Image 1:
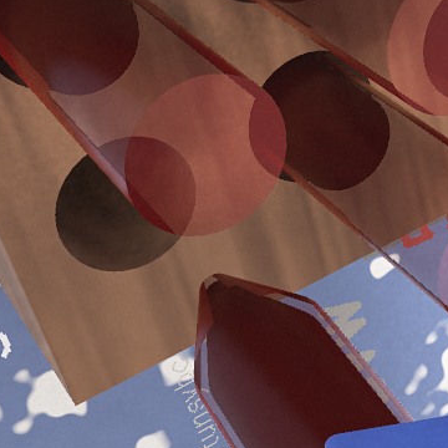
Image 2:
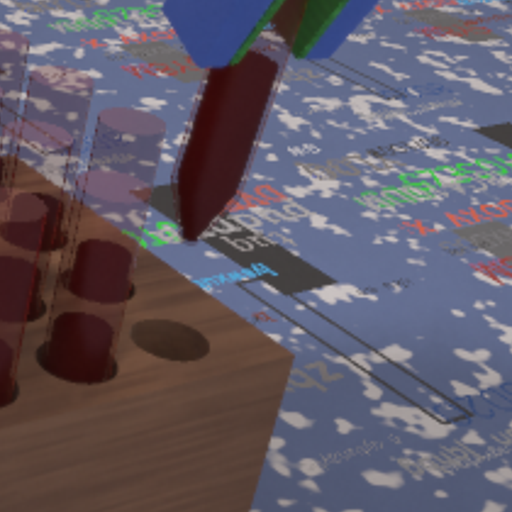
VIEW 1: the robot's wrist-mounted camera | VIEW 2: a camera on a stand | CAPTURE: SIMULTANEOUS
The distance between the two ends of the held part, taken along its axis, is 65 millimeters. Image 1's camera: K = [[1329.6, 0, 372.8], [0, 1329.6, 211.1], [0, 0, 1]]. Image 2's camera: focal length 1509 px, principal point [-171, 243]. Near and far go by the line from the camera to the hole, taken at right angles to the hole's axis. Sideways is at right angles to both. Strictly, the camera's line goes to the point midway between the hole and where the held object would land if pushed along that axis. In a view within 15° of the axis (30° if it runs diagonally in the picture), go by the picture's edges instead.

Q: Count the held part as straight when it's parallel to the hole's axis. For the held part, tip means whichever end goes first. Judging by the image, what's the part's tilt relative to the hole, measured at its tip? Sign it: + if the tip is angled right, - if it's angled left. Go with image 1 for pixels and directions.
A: 4°
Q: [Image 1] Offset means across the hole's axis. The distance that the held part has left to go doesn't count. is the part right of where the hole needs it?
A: yes
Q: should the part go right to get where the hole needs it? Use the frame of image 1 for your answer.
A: no
